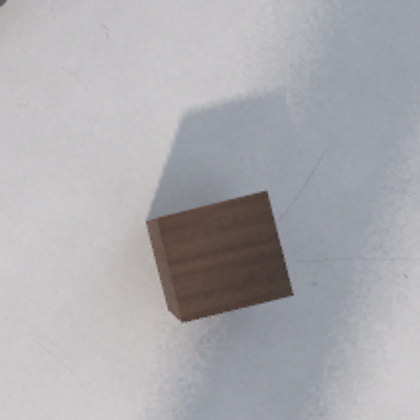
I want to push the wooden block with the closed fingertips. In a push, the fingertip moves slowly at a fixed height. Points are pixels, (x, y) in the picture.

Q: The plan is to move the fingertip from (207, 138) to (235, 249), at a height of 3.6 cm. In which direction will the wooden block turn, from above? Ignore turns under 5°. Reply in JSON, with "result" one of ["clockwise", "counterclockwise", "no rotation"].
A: {"result": "clockwise"}
